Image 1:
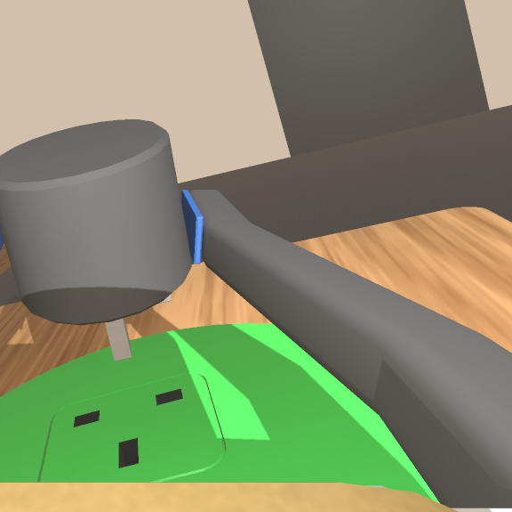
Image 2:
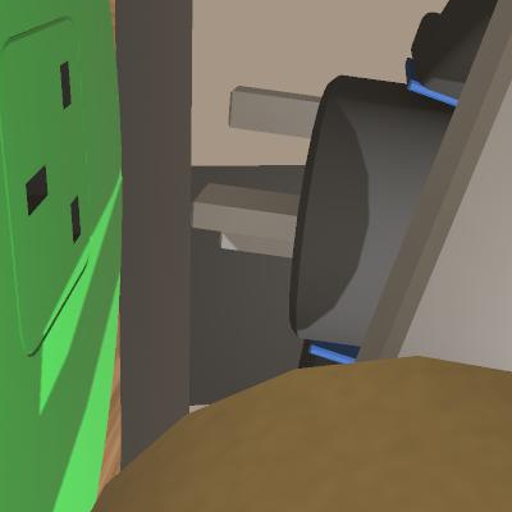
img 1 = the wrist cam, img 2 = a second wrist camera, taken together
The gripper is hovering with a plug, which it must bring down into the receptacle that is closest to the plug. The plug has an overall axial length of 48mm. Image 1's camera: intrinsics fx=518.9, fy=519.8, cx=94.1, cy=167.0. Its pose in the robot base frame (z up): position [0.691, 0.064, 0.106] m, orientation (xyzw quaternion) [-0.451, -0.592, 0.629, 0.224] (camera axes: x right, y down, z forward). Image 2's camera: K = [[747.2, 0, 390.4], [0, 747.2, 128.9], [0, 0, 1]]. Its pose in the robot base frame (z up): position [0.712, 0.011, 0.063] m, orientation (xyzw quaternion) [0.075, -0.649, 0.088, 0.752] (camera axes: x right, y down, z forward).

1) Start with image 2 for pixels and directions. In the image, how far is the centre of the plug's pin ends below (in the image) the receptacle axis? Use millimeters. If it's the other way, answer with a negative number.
+2.4
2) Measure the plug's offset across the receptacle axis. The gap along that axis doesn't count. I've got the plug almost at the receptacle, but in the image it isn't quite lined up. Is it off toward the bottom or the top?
bottom
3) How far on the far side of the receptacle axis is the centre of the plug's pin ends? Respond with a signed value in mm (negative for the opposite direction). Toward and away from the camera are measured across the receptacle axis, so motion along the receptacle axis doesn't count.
+7.6
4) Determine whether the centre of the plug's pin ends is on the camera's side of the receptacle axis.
No
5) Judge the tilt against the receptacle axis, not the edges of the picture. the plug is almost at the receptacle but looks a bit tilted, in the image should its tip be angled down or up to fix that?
its tip should be angled down.
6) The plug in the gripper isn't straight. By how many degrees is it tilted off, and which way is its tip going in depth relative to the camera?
8°, tip away from the camera
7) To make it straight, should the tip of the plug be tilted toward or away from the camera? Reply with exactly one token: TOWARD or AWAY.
TOWARD
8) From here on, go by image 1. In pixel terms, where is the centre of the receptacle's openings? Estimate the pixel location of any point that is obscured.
(128, 431)
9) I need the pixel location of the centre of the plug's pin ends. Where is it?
(119, 330)
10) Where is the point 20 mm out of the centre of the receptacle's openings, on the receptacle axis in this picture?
(102, 354)
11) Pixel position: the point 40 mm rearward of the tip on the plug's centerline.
(83, 179)
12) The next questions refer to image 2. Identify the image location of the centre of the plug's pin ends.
(211, 186)
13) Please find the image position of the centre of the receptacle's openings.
(53, 172)
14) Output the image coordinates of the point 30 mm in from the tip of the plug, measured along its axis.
(398, 212)
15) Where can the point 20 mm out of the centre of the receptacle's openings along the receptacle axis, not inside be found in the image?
(195, 171)
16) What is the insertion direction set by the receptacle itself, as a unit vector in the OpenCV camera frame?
[-0.99, 0.00, -0.15]
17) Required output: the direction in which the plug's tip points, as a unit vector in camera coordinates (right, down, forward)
[-0.99, -0.14, 0.01]
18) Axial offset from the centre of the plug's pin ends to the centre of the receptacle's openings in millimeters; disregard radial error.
21.7 mm
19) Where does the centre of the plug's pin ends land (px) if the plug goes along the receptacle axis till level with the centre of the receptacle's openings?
(67, 188)
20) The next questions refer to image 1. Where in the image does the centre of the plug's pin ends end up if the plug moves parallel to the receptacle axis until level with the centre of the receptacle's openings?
(145, 410)
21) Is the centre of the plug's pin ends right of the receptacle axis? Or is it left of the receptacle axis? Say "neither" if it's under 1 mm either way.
Right
